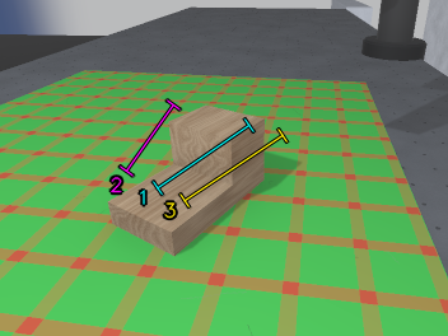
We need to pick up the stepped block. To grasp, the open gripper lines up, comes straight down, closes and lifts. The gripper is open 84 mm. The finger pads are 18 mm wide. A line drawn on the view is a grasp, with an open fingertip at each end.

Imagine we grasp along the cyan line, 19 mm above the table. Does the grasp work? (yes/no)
yes
